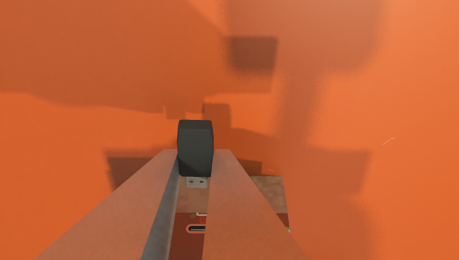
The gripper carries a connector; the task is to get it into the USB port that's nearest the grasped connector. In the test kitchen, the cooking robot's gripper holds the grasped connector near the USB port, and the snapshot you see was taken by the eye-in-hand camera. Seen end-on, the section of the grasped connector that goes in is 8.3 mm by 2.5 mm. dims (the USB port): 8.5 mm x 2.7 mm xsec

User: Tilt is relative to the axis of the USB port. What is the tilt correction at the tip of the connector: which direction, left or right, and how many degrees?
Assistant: Right, 2°
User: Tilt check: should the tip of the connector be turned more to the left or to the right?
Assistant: right
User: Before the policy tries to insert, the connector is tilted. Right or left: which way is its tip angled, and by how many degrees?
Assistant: Left, 2 degrees
